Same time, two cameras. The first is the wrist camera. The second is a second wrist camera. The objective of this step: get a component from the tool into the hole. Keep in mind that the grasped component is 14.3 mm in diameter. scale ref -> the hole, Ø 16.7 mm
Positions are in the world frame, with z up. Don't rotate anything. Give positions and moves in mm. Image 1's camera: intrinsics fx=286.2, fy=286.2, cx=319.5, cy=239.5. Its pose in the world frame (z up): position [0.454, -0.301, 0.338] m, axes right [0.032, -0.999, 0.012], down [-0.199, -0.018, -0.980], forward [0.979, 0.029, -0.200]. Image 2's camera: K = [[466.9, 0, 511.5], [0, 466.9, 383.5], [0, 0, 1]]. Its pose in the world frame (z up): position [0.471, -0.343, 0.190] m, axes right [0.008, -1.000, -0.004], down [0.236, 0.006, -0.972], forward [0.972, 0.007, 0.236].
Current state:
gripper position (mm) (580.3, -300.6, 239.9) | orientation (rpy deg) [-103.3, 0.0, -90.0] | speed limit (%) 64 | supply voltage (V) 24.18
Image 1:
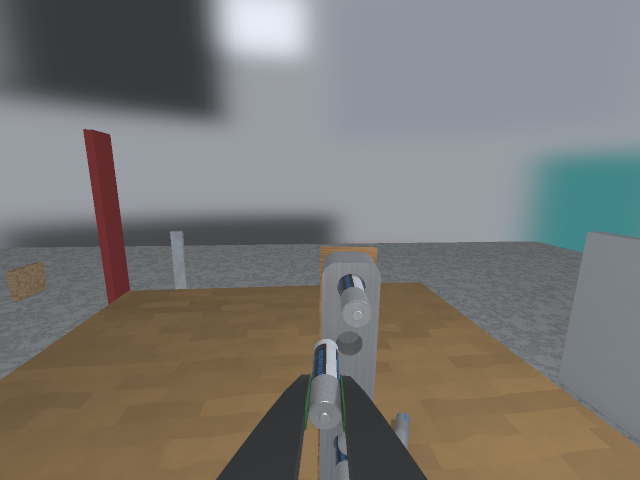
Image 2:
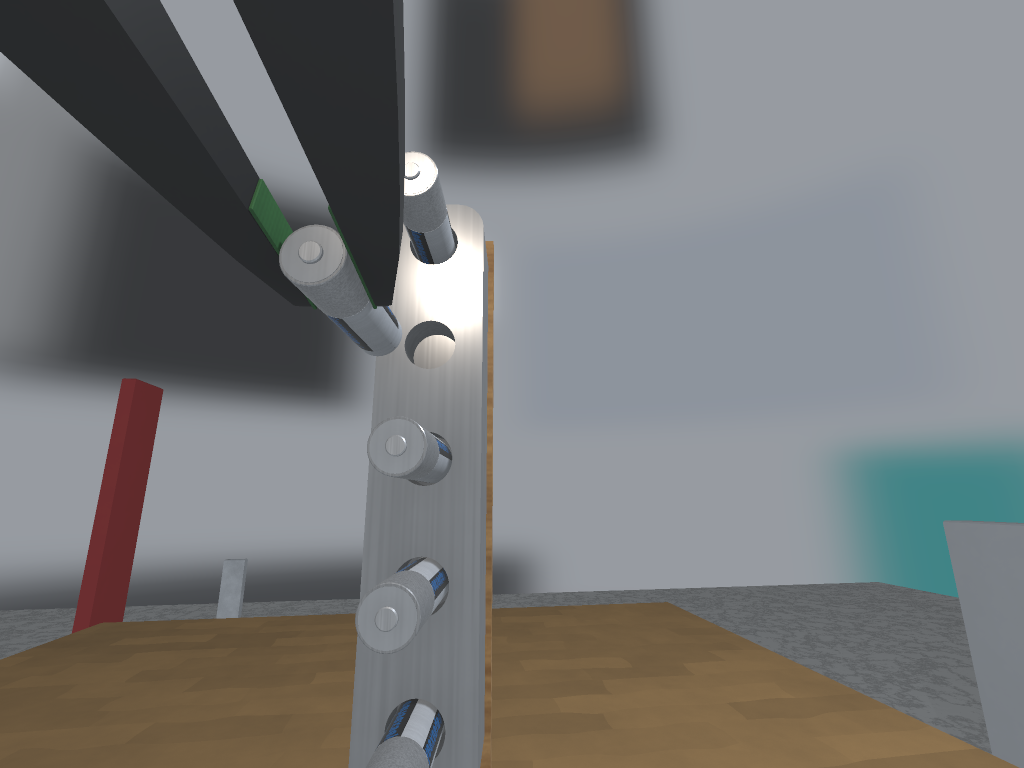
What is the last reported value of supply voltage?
24.18 V

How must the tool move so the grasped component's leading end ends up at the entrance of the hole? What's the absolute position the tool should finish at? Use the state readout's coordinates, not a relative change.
(588.3, -314.9, 239.3)

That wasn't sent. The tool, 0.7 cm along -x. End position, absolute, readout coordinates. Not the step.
(573.3, -300.6, 239.9)
